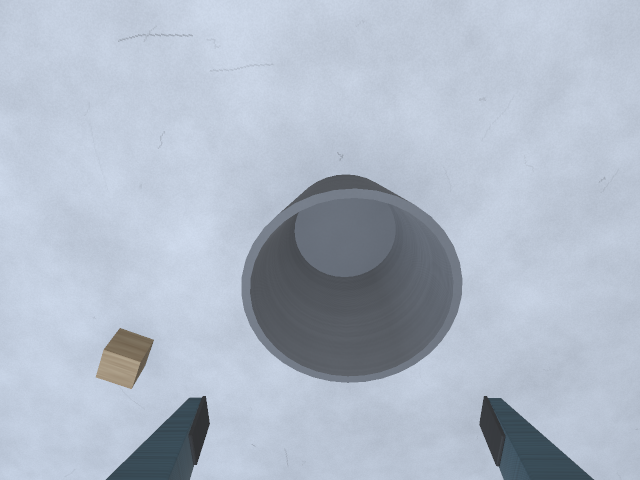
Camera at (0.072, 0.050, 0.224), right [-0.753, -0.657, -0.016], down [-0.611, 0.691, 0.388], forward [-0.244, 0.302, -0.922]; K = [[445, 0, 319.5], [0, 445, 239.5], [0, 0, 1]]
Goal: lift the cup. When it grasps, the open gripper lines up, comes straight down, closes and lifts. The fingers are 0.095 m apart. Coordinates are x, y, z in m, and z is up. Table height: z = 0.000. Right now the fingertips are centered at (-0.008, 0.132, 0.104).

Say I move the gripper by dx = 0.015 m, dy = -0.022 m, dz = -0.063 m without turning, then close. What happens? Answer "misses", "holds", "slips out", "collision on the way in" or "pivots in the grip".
holds

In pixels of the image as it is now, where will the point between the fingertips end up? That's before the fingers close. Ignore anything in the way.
(347, 262)
